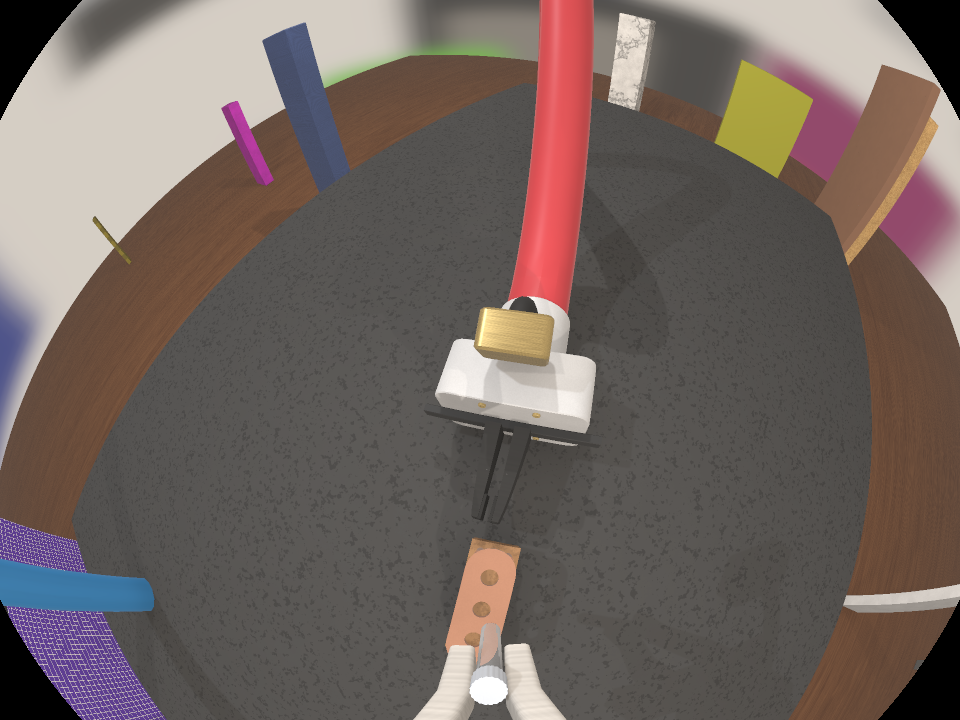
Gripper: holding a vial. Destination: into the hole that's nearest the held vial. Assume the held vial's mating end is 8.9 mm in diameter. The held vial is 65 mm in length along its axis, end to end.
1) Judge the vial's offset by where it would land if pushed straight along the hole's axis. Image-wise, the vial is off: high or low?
Low

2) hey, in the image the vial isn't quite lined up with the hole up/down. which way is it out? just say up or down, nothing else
down

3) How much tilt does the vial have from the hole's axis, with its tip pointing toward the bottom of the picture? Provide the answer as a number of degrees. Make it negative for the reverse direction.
0

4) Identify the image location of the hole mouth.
(481, 609)

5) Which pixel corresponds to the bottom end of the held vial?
(490, 630)

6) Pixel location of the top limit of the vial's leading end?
(490, 623)

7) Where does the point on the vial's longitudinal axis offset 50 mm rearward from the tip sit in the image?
(489, 671)

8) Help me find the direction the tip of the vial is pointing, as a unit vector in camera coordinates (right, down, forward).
[0.04, 0.47, 0.88]

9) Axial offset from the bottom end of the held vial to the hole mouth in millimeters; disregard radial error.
Can't tell exactly from nearly end-on: roughly 17 to 39 mm. A look from the side would help.

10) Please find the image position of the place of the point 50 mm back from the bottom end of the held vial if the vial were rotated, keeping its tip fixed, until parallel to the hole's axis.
(487, 671)

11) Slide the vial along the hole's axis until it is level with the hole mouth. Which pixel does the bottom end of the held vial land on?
(491, 613)

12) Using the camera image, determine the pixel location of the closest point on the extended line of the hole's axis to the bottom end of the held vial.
(478, 625)
